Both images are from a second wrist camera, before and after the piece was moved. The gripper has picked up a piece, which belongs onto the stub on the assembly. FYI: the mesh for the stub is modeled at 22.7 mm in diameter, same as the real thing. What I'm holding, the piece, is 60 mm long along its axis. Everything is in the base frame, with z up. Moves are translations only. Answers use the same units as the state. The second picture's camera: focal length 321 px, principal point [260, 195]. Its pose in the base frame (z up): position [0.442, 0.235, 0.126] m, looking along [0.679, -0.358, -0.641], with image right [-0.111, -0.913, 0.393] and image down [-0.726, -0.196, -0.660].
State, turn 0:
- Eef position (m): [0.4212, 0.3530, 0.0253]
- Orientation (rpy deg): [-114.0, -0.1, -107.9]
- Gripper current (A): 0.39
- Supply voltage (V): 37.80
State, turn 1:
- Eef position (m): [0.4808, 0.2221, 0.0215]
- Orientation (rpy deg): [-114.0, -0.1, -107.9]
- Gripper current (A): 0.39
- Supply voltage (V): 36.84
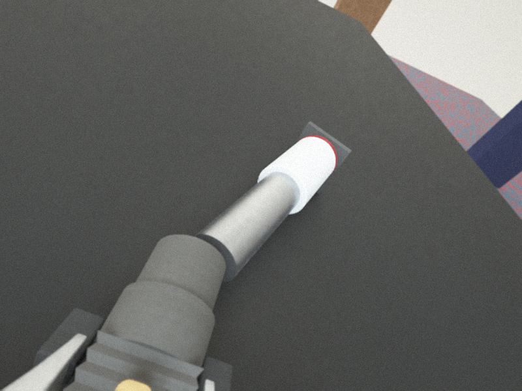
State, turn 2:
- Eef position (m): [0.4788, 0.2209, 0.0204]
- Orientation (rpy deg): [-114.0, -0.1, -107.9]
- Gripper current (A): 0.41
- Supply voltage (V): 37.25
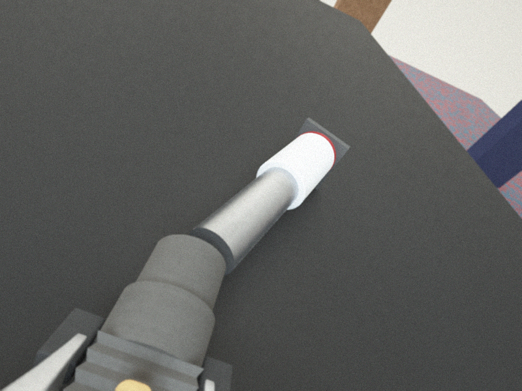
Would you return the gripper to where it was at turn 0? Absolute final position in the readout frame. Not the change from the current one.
[0.4212, 0.3530, 0.0253]
